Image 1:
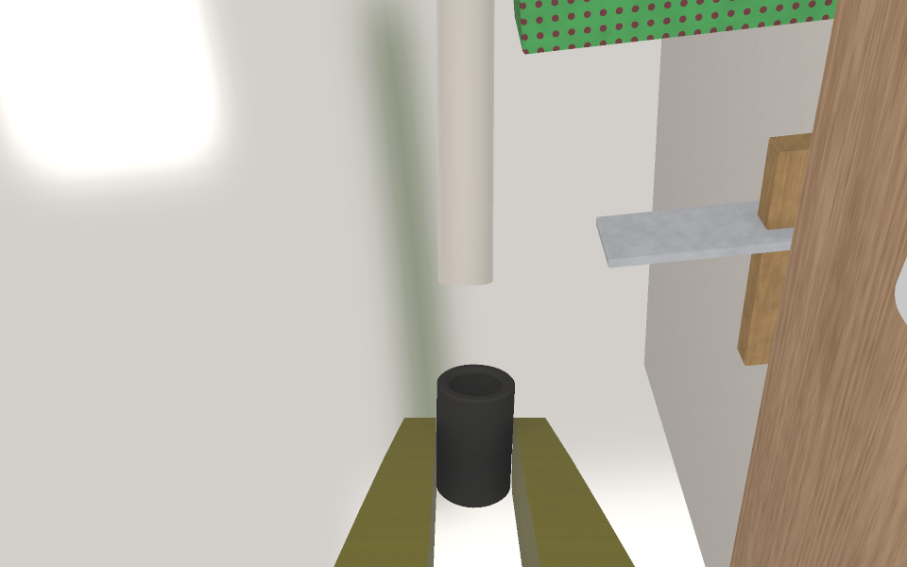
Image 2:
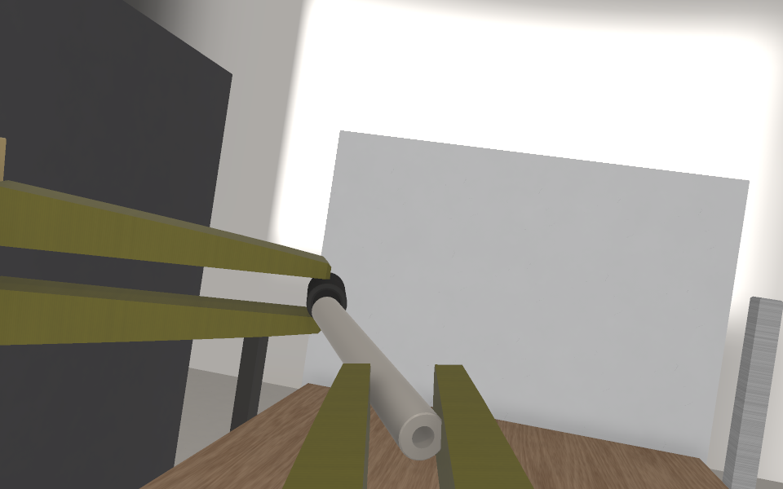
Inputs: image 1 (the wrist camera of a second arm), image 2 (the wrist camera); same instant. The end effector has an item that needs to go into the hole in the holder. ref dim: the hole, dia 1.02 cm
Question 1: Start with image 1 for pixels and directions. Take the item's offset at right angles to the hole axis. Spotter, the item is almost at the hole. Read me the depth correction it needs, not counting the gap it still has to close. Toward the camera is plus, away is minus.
-0.7 mm
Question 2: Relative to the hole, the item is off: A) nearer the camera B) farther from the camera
A
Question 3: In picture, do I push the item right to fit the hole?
Yes
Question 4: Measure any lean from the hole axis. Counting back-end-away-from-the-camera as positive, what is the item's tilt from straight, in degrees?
10 degrees
